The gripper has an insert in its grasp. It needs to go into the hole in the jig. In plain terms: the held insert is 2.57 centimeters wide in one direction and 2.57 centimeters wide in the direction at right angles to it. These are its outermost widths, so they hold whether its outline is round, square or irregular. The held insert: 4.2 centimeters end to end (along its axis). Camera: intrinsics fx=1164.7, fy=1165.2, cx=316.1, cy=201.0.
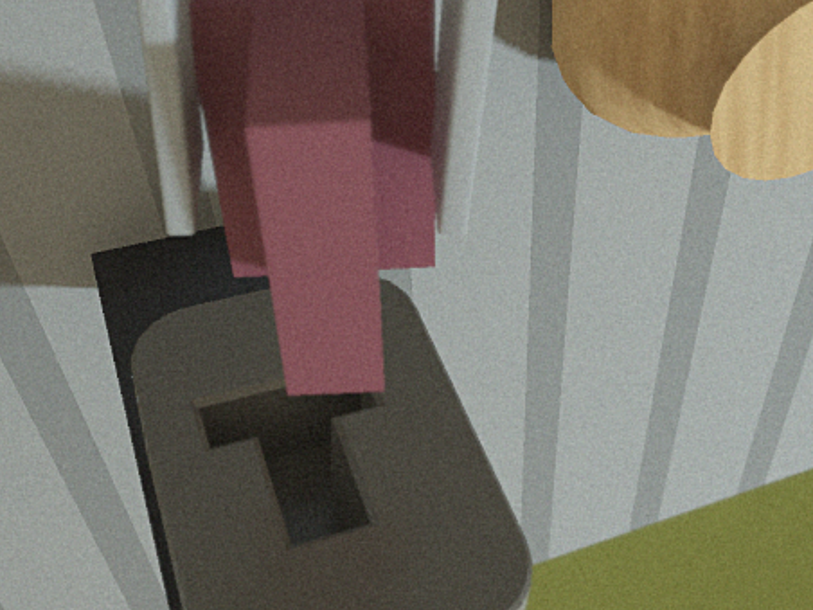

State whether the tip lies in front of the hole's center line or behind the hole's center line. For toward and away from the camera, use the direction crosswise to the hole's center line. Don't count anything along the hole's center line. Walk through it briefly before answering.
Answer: Tip at (334, 306), hole at (305, 453)
Gap along the axis ≈ 34.1 mm
Pushed straight in, it lands at (332, 459)
Its miss has a component of 6.2 px toward the viewer
Scale that way ≈ 5.92 px/mm
Offset = 6.2 / 5.92 = 1.0 mm
So: In front

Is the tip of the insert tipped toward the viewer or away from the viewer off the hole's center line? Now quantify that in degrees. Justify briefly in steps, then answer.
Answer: If it were straight, the insert would be seen about 40° from end-on
It's seen about 39° from end-on
Its back end leans 40 - 39 = 1° toward the viewer, so its tip points away from the viewer
So: 1 deg away

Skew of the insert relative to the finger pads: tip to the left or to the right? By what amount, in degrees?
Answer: 4 deg right

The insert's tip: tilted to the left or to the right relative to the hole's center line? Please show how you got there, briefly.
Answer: Tip at (334, 306)
30 mm back along its center line: (316, 128)
If it were straight, that would be at (337, 122)
The difference has a component of 20.8 px to the left
At about 9.45 px/mm, that's 20.8 / 9.45 = 2.2 mm
Its back end leans asin(2.2 / 30) = 4° that way, so its tip points to the right
So: Right

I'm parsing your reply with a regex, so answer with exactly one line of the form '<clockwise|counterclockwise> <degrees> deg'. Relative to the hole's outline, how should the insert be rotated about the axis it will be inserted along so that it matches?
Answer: counterclockwise 17 deg
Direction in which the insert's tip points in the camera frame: [0.07, 0.69, 0.72]
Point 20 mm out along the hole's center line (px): (304, 369)
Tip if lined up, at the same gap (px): (303, 300)
